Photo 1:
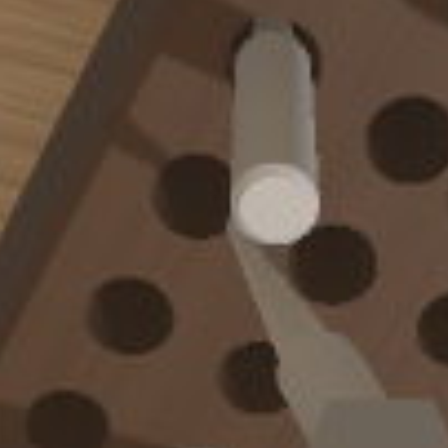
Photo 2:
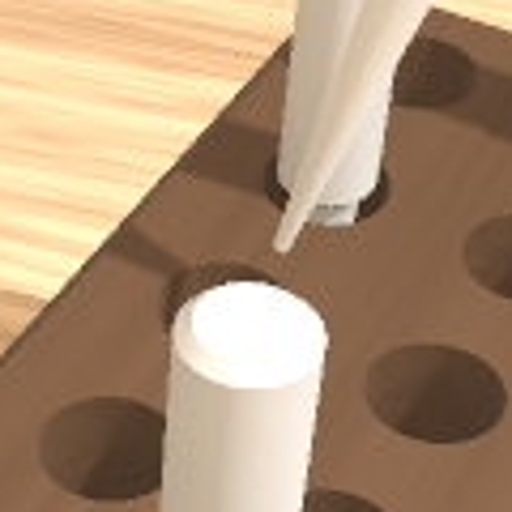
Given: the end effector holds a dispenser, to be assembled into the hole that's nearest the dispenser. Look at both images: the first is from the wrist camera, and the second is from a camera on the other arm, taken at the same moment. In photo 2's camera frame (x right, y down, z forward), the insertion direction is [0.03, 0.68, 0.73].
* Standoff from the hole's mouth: 7.0 mm
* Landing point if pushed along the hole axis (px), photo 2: x=272, y=310
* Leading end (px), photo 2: x=280, y=247
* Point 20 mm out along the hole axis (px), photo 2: x=242, y=116
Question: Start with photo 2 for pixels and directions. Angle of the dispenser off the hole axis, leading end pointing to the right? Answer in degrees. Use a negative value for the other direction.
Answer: -15
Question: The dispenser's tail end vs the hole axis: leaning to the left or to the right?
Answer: Right
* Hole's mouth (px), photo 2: x=224, y=307
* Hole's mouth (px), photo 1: x=198, y=197
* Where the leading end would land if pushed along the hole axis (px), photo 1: x=231, y=198
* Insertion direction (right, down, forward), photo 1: [-0.05, -0.60, 0.80]
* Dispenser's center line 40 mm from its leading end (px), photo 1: x=327, y=385
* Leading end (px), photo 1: x=230, y=223
